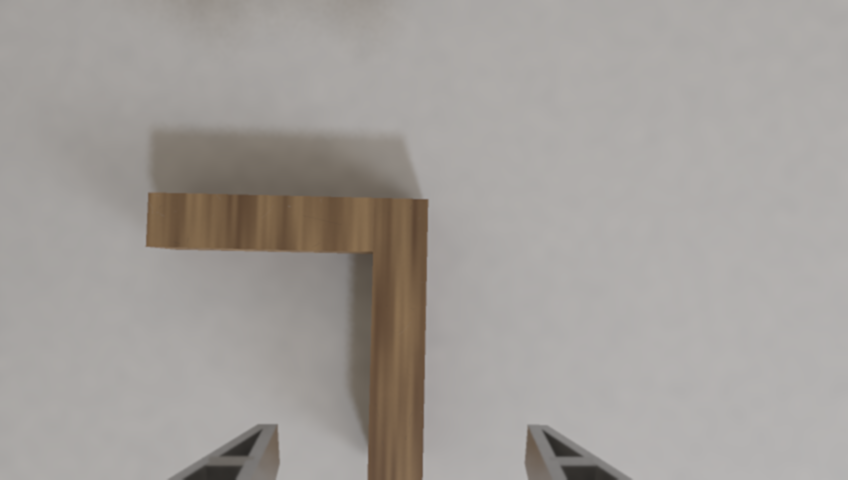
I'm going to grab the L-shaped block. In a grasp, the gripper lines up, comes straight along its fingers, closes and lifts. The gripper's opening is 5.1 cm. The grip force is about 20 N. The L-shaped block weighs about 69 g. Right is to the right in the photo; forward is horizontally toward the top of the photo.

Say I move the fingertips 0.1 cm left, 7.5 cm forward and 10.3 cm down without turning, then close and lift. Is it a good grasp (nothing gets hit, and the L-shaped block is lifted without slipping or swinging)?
No.

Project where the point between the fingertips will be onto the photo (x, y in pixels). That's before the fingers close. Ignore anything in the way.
[402, 169]

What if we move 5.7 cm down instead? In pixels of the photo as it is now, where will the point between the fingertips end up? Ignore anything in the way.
[403, 390]
